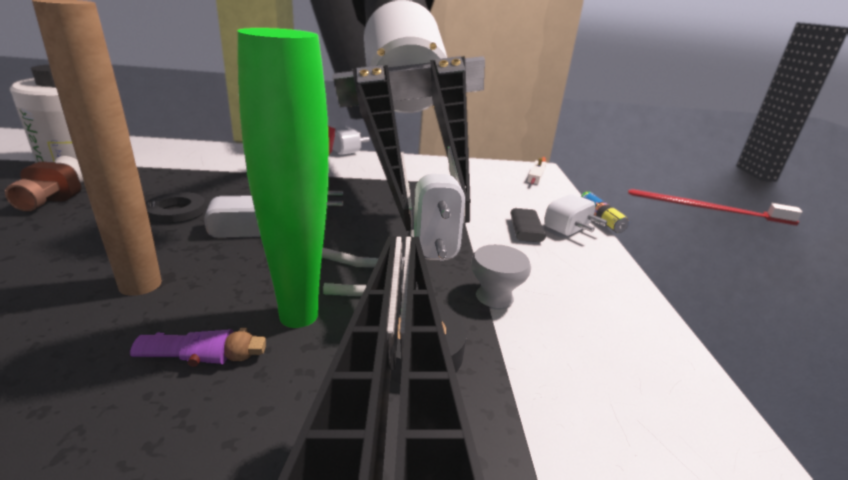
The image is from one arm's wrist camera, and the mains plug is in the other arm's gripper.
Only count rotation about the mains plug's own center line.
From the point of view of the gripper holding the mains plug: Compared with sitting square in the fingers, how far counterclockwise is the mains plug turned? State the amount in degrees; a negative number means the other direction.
+10

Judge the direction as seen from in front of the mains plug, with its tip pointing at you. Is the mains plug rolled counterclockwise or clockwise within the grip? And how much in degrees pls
clockwise, 10 degrees

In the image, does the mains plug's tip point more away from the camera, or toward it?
toward

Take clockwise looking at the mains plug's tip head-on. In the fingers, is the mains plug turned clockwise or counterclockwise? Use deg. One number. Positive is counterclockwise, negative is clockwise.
-10

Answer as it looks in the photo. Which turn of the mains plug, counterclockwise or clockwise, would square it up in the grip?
counterclockwise
